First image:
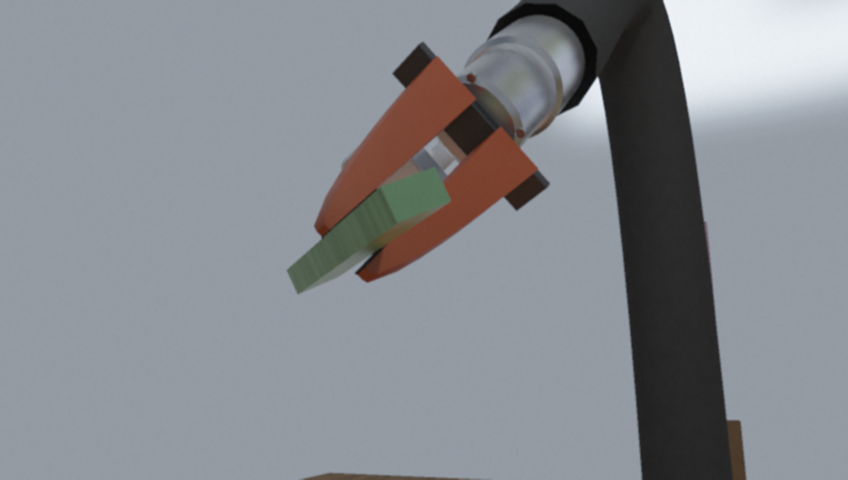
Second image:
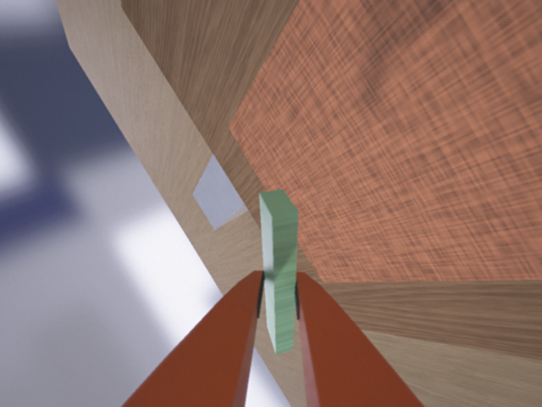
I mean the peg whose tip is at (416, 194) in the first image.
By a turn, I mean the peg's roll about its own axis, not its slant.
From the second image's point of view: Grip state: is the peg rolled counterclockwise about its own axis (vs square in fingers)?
Yes

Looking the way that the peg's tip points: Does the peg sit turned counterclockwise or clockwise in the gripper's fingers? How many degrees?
Counterclockwise, 19°

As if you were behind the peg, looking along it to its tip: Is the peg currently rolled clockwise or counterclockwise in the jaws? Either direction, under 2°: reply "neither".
Counterclockwise
